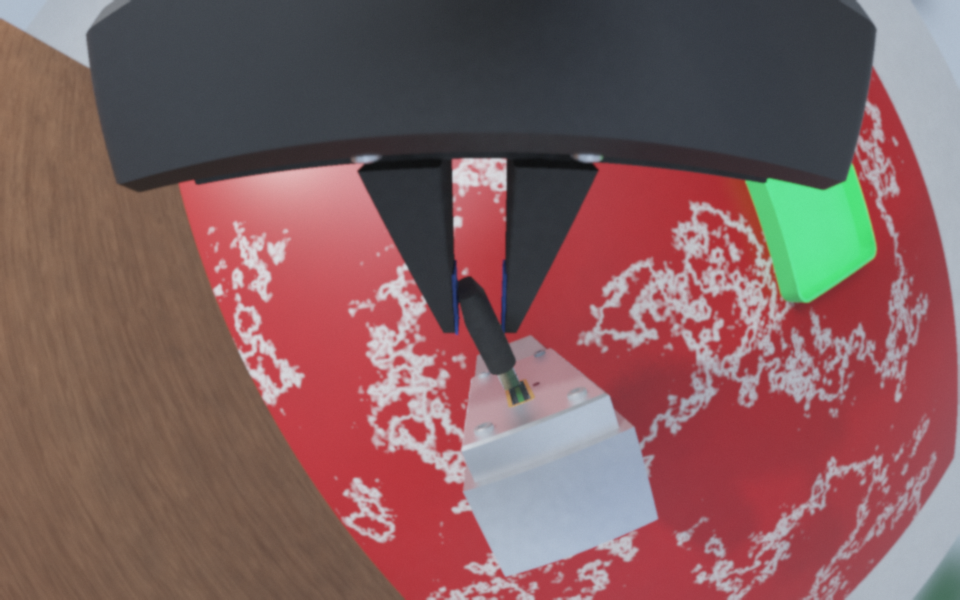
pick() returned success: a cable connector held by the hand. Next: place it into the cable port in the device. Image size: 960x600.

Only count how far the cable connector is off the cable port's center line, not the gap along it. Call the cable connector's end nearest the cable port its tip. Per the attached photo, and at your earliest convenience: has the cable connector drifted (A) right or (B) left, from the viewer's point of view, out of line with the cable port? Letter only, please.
B

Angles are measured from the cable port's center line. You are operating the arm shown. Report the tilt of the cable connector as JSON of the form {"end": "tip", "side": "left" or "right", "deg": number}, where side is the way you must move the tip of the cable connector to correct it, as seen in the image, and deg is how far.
{"end": "tip", "side": "left", "deg": 4}

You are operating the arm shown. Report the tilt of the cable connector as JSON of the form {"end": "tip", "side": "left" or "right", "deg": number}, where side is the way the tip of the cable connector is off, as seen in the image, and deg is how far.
{"end": "tip", "side": "right", "deg": 4}

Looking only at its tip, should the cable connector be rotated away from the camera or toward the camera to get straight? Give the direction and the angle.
Toward the camera, 24°

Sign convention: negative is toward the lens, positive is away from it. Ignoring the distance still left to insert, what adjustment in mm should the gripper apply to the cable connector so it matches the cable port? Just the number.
-9
